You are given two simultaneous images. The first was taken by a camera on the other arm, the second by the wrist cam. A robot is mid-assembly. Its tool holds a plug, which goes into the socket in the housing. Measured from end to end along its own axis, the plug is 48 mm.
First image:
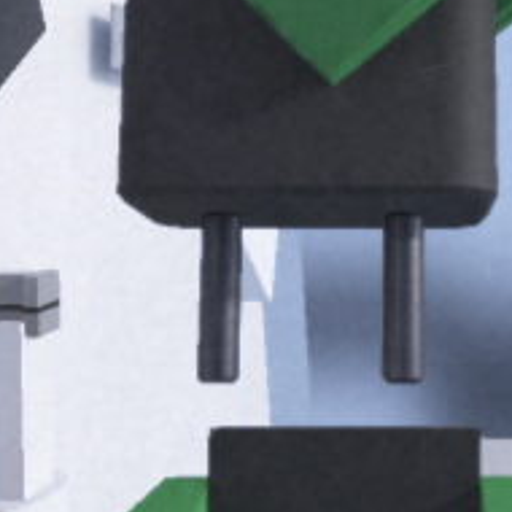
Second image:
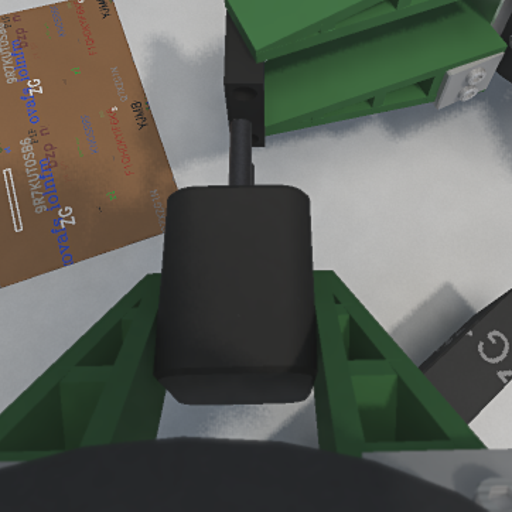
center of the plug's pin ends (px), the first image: [310, 383]
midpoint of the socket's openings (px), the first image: [346, 427]
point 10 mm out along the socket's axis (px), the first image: [347, 327]
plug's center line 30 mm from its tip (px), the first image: [314, 98]
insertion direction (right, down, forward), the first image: [0.00, 0.98, -0.19]
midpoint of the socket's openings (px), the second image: [245, 117]
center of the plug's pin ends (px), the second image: [243, 144]
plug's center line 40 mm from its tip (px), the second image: [240, 342]
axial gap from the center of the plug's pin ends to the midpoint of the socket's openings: 4 mm
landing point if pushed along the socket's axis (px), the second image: [243, 126]
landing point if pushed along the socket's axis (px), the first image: [309, 426]
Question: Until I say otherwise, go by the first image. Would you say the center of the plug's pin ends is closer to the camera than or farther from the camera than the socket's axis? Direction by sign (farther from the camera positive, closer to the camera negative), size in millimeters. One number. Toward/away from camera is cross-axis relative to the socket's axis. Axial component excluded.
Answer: 1
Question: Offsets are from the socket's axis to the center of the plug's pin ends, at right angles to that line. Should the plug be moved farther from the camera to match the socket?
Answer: No
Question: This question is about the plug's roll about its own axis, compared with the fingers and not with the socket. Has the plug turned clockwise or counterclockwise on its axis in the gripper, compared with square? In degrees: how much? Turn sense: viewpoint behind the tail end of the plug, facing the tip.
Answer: 0 degrees
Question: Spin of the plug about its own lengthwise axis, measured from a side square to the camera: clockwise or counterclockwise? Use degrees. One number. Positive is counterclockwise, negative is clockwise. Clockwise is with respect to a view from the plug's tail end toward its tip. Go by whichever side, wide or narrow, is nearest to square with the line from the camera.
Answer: -4
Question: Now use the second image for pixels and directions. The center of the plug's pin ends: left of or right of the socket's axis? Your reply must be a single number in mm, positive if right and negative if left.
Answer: -1
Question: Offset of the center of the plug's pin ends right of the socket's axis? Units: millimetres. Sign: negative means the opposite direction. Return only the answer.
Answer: -1
